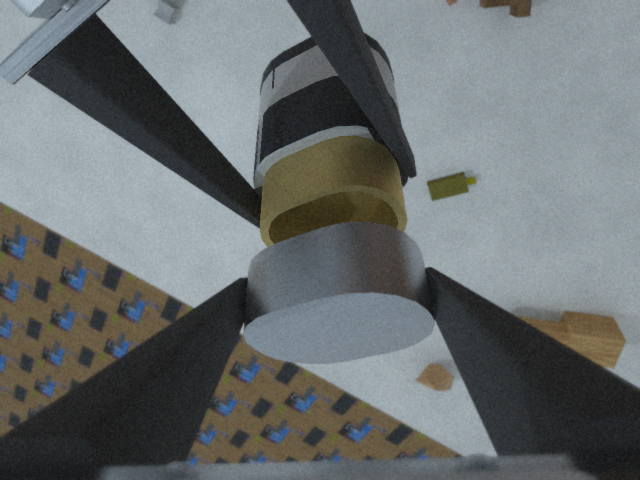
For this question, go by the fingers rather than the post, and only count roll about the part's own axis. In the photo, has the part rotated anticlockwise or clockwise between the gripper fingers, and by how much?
It has rotated 24.4° anticlockwise between the fingers.
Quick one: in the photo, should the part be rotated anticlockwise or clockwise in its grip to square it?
It should be rotated clockwise in its grip.
